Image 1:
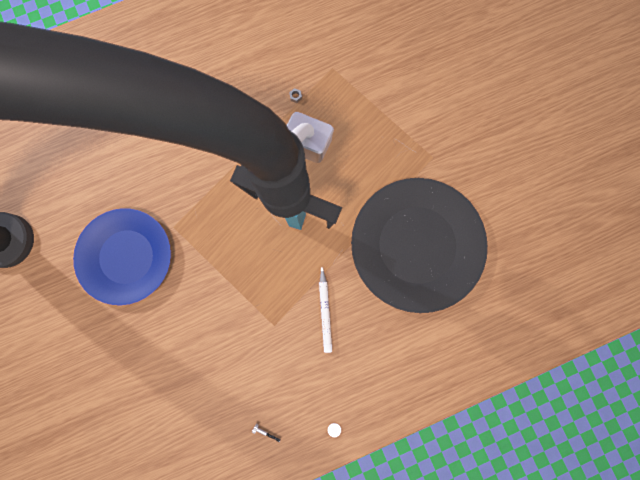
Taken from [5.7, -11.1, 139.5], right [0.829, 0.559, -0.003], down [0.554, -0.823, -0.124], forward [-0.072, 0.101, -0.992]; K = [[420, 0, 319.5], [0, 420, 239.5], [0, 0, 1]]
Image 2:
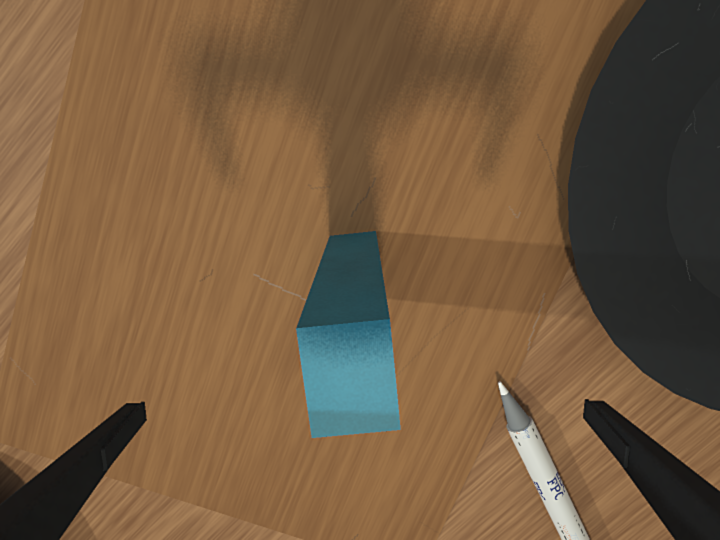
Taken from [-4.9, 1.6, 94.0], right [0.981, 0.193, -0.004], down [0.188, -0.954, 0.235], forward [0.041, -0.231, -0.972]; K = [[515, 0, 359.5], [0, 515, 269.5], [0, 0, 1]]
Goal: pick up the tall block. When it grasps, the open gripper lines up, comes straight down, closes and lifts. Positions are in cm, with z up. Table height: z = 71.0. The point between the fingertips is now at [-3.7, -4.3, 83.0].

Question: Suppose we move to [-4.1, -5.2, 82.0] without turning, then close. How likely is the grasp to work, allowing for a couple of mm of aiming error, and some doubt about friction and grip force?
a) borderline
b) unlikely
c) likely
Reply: a

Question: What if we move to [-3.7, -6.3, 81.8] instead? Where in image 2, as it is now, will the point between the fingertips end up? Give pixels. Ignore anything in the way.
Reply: [349, 454]

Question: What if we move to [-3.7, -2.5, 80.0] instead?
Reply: [376, 301]

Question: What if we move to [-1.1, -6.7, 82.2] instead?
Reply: [441, 491]

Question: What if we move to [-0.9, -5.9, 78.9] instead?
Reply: [438, 406]
